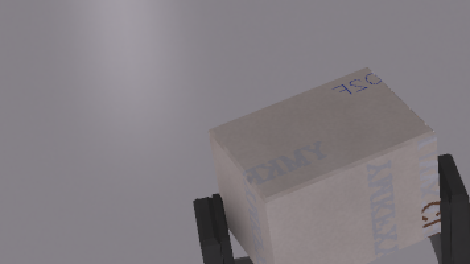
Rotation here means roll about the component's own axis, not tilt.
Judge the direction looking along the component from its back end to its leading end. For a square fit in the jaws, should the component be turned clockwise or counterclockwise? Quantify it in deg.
counterclockwise, 18°
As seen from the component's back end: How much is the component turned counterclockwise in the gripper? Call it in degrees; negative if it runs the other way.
-18
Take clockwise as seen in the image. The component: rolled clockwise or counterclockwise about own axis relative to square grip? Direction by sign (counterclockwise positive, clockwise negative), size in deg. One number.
+18
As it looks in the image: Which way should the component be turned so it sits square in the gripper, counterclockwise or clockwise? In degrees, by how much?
clockwise, 18°
